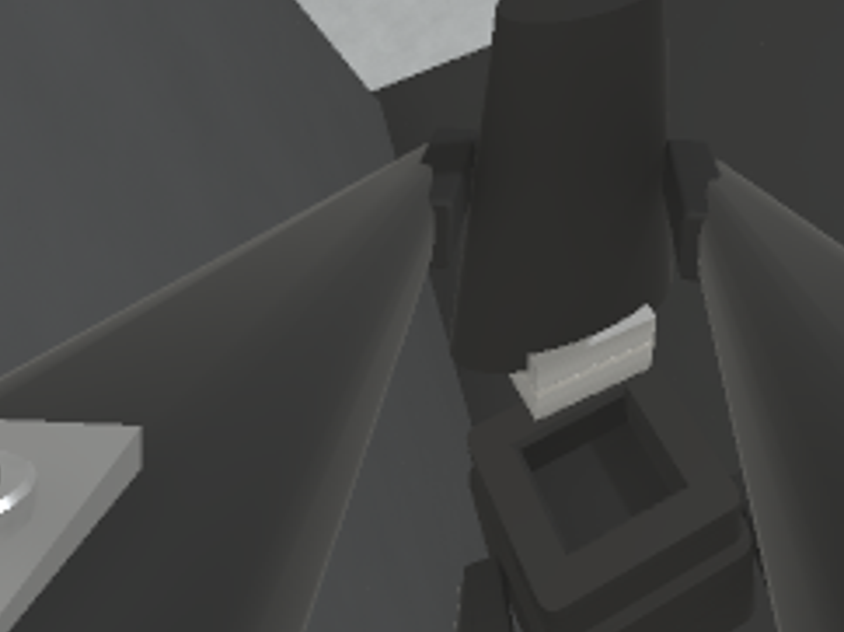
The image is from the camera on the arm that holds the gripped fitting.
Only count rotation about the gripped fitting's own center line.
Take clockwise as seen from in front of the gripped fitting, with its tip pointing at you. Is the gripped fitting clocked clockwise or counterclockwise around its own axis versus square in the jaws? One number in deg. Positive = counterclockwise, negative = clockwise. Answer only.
-31

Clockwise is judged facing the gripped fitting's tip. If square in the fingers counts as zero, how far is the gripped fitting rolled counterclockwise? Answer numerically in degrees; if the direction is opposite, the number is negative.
-31

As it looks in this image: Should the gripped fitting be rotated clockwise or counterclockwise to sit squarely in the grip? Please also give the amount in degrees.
31 deg clockwise
